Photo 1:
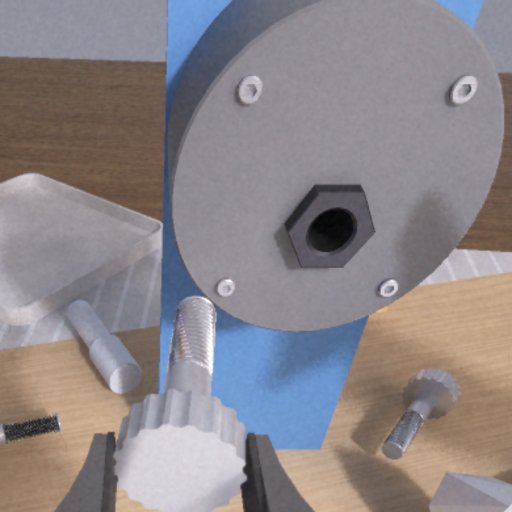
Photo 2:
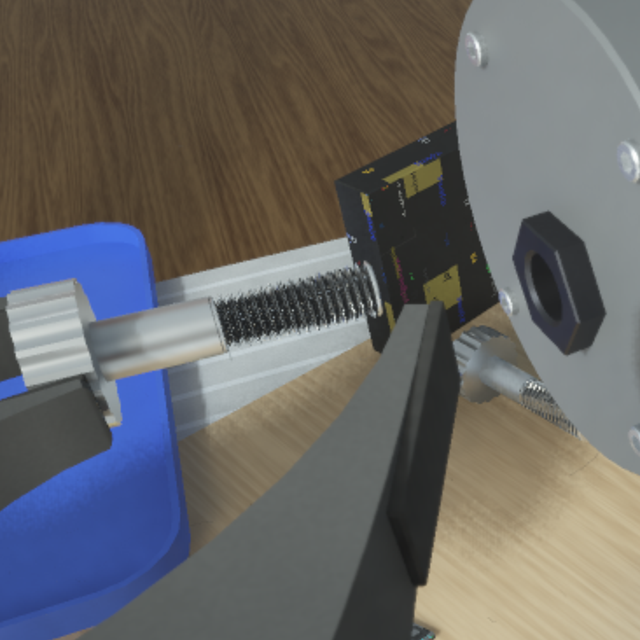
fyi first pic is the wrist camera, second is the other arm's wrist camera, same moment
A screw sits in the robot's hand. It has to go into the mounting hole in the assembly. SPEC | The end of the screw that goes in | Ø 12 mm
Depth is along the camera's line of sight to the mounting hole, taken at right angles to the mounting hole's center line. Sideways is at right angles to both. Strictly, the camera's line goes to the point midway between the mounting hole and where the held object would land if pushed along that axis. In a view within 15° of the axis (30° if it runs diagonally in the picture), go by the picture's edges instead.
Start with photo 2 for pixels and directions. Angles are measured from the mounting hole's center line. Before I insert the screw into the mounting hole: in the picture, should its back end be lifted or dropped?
Dropped

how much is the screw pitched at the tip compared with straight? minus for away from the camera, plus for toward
+4°

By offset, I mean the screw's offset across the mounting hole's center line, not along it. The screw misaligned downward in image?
No

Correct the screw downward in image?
Yes

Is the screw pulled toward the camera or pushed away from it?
pushed
